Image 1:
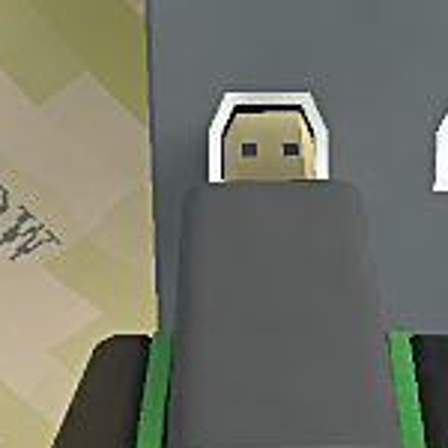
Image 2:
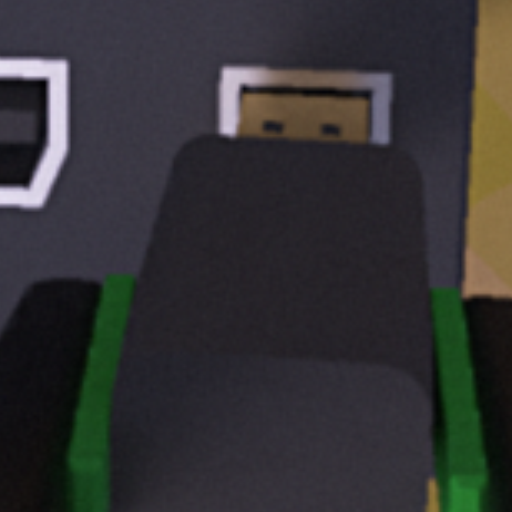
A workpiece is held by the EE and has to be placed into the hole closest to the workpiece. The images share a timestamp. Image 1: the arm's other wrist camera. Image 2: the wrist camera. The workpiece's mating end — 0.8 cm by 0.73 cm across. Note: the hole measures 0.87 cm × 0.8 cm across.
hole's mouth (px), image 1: [268, 142]
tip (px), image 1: [268, 144]
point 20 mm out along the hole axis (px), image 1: [265, 284]
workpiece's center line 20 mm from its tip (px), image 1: [276, 307]
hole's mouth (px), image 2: [304, 143]
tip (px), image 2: [304, 150]
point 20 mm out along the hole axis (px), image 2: [302, 321]
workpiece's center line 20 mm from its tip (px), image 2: [287, 297]
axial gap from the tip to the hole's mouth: 0.6 mm
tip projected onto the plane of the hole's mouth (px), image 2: [304, 145]
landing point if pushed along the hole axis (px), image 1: [268, 141]
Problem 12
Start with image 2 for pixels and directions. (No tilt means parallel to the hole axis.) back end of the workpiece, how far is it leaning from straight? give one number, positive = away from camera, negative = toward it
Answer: -5°
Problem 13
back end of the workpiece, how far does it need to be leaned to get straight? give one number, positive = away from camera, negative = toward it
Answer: +5°
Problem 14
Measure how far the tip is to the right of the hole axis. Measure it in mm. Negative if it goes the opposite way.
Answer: 0.0
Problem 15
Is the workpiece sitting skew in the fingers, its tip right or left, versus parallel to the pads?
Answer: right
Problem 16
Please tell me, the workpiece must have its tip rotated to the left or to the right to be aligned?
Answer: To the left.
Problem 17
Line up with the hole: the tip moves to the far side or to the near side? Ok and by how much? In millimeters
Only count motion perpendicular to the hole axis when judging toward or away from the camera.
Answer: near side, 0.1 mm
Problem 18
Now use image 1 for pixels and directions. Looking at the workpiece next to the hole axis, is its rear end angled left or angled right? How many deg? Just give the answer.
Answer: right, 2 degrees
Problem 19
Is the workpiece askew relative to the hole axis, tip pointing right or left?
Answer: left
